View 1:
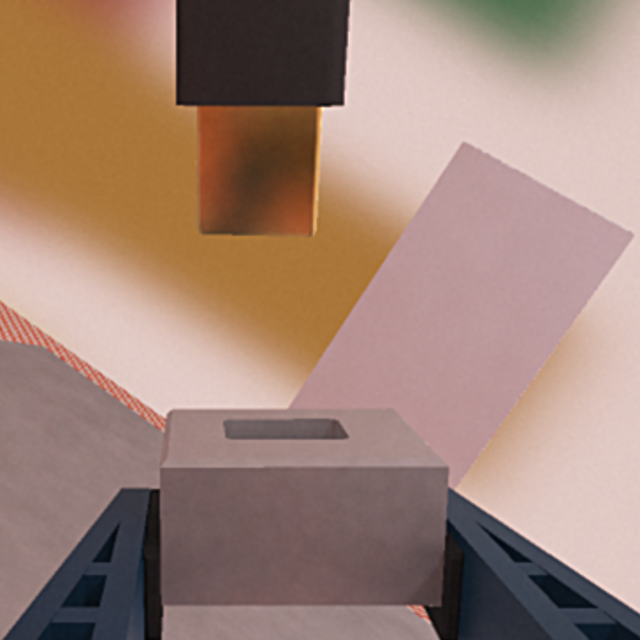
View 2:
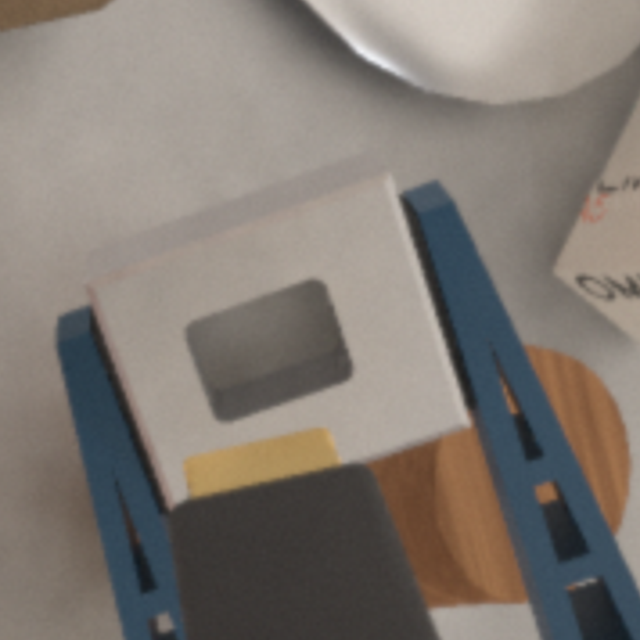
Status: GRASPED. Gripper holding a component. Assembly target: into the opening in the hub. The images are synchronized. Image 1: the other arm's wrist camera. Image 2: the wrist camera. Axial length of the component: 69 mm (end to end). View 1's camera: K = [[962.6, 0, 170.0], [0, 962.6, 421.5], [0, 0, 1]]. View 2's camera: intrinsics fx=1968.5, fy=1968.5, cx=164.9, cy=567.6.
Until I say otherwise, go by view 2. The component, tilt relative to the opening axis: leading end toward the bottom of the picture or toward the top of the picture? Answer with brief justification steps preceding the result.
Leading end at x=264, y=486
20 mm back along its center line: x=294, y=596
If it were straight, that would be at x=280, y=566
The difference has a component of 31.5 px toward the bottom of the picture
At about 12.52 px/mm, that's 31.5 / 12.52 = 2.5 mm
Its back end leans asin(2.5 / 20) = 7° that way, so its leading end points toward the top of the picture
Answer: Up
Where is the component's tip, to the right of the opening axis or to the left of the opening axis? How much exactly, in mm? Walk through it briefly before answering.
Leading end at x=264, y=486, opening at x=269, y=351
Gap along the axis ≈ 23.4 mm
Pushed straight in, it lands at x=249, y=413
Its miss has a component of 18.5 px left
Scale that way ≈ 10.52 px/mm
Offset = 18.5 / 10.52 = 1.8 mm
Answer: Left, 1.8 mm
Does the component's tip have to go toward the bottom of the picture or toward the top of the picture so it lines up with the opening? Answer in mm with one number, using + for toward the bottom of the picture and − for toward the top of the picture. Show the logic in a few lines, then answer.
Leading end at x=264, y=486, opening at x=269, y=351
Gap along the axis ≈ 23.4 mm
Pushed straight in, it lands at x=249, y=413
Its miss has a component of 61.6 px toward the bottom of the picture
Scale that way ≈ 10.24 px/mm
Offset = 61.6 / 10.24 = 6.0 mm
Answer: -6.0
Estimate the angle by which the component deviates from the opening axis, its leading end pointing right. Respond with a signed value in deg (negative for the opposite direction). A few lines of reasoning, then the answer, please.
Leading end at x=264, y=486
20 mm back along its center line: x=294, y=596
If it were straight, that would be at x=280, y=566
The difference has a component of 14.8 px right
At about 13.31 px/mm, that's 14.8 / 13.31 = 1.1 mm
Its back end leans asin(1.1 / 20) = 3° that way, so its leading end points left
Answer: -3
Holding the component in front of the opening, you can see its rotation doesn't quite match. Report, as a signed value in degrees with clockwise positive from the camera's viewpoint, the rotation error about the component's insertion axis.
+7 degrees
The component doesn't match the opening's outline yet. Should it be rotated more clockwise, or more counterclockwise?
It should be rotated more counterclockwise.
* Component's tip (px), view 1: x=257, y=228
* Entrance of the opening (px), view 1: x=283, y=428
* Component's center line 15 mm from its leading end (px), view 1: x=262, y=81
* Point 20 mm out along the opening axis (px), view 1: x=287, y=257
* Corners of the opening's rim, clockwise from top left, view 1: x=222, y=419, x=337, y=418, x=351, y=439, x=225, y=439
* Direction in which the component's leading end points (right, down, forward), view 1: [0.00, 0.93, 0.36]
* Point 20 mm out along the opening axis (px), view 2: x=283, y=406
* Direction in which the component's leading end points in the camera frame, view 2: [-0.07, -0.45, 0.89]
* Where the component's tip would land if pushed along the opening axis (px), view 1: x=255, y=439
